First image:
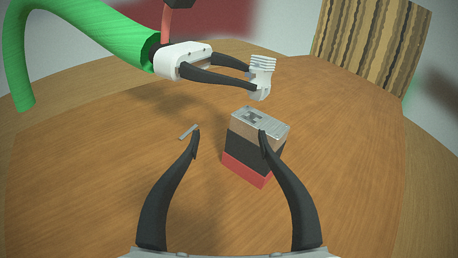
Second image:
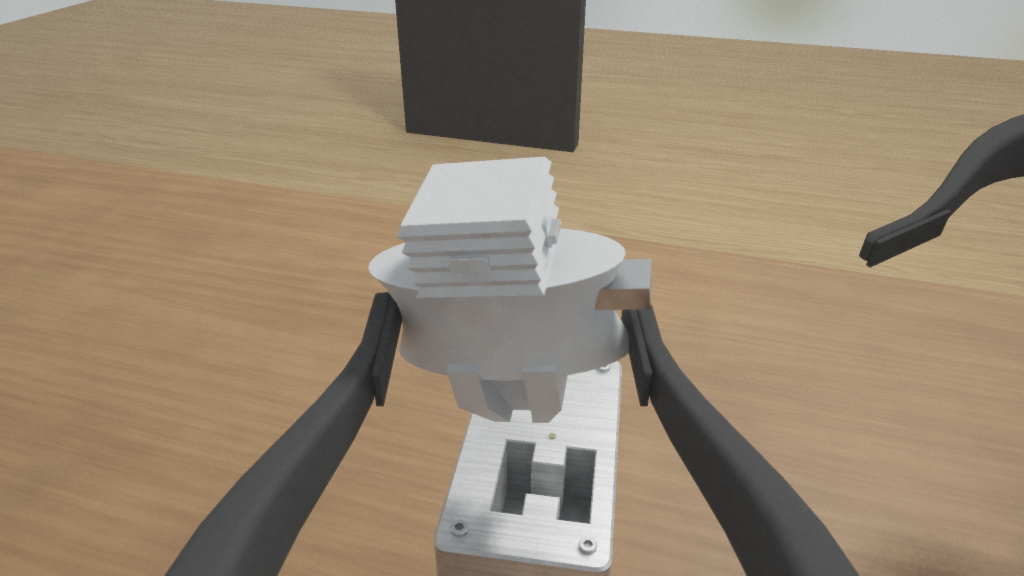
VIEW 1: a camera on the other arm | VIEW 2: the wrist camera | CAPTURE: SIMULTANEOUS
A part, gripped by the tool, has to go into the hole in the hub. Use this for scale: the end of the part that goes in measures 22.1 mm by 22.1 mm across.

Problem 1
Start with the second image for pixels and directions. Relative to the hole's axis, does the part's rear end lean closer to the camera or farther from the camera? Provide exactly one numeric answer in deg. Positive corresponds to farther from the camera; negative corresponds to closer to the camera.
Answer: -5
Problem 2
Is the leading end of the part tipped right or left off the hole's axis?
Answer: Right
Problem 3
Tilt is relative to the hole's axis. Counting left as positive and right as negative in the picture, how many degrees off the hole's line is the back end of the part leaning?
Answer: 10°
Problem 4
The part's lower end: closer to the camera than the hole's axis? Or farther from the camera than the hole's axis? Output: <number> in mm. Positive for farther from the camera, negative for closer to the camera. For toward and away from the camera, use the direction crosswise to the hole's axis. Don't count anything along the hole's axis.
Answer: 0
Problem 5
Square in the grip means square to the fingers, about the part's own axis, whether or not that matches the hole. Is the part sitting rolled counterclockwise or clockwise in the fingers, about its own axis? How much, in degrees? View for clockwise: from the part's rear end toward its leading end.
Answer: Clockwise, 11°
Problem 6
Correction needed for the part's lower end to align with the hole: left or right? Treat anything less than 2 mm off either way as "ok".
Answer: Right
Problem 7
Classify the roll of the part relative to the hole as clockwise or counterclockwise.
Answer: Clockwise
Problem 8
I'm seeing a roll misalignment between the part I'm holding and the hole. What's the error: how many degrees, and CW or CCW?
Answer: 2° CW
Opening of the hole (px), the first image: [251, 116]
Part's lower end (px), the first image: [256, 99]
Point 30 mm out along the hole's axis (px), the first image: [255, 96]
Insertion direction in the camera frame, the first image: [-0.11, 0.79, 0.60]
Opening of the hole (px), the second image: [545, 478]
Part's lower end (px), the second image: [525, 401]
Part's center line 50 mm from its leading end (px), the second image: [481, 216]
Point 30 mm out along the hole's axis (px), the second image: [548, 384]
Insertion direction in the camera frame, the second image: [0.00, 0.84, 0.54]
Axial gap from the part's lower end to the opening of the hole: 24 mm
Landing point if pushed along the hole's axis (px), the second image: [524, 476]
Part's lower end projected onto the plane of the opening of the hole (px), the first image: [253, 115]
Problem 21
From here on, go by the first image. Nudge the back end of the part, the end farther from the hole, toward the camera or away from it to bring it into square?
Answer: Toward the camera
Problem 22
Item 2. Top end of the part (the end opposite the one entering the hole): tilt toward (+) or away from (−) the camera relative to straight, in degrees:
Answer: -11°
